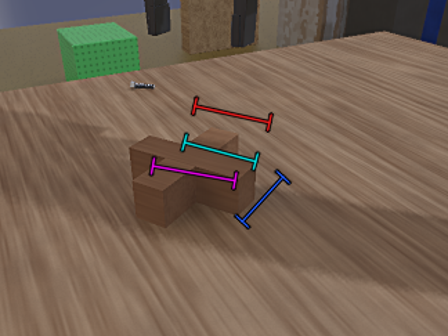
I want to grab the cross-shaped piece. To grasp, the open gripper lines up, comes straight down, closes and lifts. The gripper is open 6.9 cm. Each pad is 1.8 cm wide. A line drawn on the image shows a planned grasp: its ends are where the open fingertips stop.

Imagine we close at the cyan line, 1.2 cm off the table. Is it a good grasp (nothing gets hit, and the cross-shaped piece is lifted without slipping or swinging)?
Yes
